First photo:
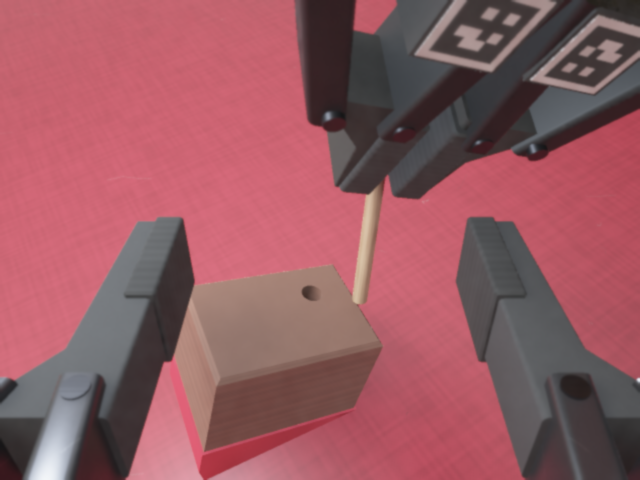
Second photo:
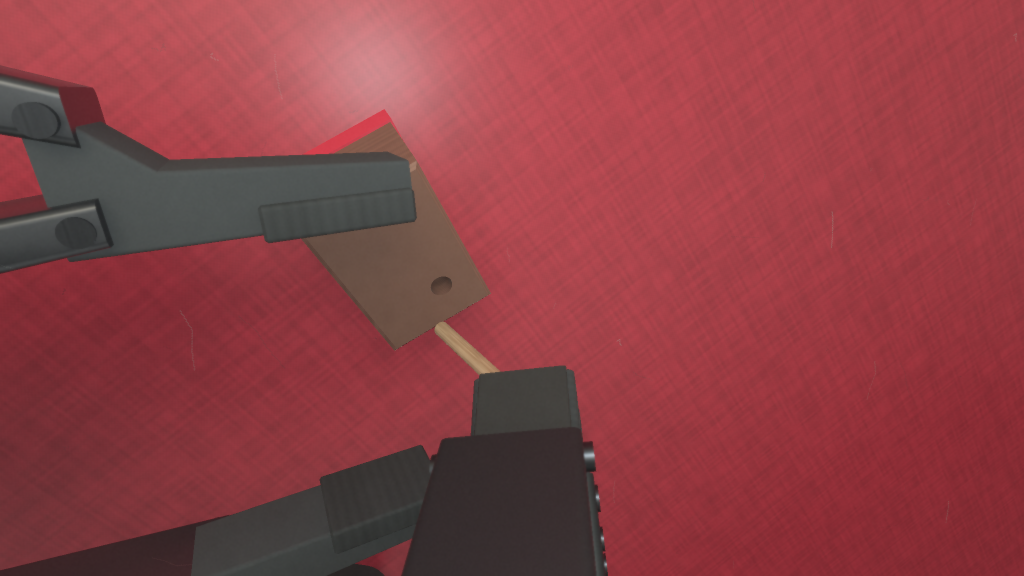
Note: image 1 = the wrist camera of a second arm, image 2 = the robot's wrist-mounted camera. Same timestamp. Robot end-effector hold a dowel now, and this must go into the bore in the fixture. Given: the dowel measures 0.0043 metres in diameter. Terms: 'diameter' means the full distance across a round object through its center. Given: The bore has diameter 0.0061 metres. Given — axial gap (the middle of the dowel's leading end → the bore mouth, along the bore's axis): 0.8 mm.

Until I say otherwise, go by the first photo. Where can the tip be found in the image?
[359, 301]
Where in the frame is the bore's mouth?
[311, 293]
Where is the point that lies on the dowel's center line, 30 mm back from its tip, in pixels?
[372, 206]
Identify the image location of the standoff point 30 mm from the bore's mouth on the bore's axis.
[337, 211]
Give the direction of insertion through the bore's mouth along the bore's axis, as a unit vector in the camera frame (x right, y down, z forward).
[-0.23, 0.74, 0.63]
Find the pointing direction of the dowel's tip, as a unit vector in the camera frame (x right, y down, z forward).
[-0.09, 0.88, 0.47]
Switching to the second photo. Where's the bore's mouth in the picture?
[441, 285]
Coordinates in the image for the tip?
[440, 327]
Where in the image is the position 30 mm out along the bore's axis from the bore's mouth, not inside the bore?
[477, 355]
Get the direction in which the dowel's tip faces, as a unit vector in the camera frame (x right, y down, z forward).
[-0.56, -0.37, 0.74]
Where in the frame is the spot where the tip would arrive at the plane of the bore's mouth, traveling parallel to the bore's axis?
[439, 326]
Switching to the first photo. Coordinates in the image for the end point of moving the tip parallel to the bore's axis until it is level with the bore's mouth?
[358, 303]
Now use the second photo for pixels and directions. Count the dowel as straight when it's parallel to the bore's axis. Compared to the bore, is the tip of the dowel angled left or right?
Left.
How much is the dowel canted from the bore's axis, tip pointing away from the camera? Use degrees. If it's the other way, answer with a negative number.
4.0
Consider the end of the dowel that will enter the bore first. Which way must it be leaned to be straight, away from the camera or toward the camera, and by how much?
Toward the camera, 4.0°
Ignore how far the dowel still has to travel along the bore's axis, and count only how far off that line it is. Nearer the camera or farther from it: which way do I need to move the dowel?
Nearer the camera.
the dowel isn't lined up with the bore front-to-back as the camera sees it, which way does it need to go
forward, toward the camera
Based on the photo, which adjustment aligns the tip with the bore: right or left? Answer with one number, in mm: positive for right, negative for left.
5.4
